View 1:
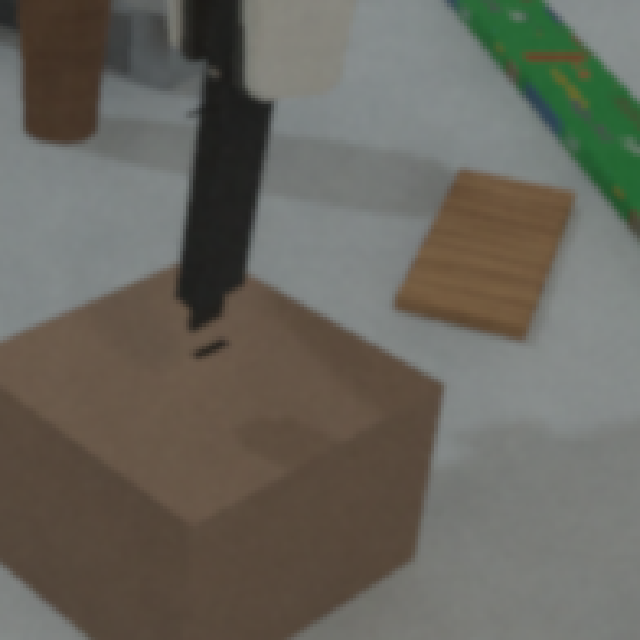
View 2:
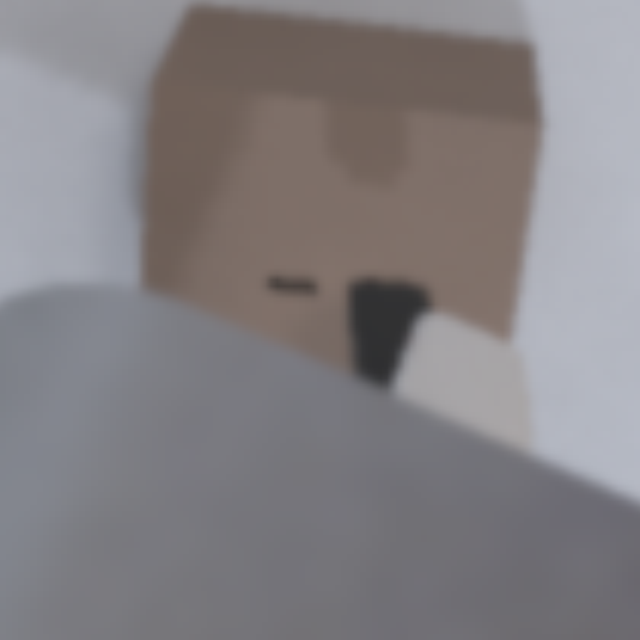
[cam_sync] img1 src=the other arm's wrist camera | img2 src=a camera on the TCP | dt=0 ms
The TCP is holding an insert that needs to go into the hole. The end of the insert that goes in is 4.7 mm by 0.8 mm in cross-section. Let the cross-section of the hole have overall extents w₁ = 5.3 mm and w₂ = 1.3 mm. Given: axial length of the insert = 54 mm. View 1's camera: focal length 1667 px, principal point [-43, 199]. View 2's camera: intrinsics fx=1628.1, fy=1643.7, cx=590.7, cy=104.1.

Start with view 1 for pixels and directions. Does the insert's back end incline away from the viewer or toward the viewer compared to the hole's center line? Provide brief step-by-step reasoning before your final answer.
If it were straight, the insert would be seen about 57° from end-on
It's seen about 48° from end-on
Its back end leans 57 - 48 = 9° toward the viewer, so its tip points away from the viewer
Final answer: toward

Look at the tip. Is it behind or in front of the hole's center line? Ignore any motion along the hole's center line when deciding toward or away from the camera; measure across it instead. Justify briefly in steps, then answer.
View 1: tip at [204, 322], hole at [210, 348]
View 2: tip at [384, 282], hole at [292, 285]
Let g be the gap along the axis, d the offset away from view 1's camera, and s the offset to the right in view 1
s ≈ -0.9 mm
In view 1 it looks 2.7 mm out along the axis: 0.83 g + 0.55 d = 2.7
In view 2 it looks 8.8 mm across the axis (right is positive): -0.67 d - 0.74 s = 8.8
Solving: g = 11.3 mm, d = -12.1 mm
Final answer: in front

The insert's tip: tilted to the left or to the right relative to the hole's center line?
left

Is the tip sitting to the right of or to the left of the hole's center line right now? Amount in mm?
0.9 mm left
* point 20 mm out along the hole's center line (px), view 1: [224, 200]
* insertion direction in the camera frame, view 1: [0.00, 0.87, 0.48]
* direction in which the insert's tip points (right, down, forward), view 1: [-0.02, 0.78, 0.62]
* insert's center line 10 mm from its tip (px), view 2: [390, 319]
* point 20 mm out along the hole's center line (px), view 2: [271, 384]
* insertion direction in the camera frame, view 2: [-0.07, -0.36, 0.93]
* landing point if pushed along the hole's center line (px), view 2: [389, 232]
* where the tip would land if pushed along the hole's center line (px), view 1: [197, 408]
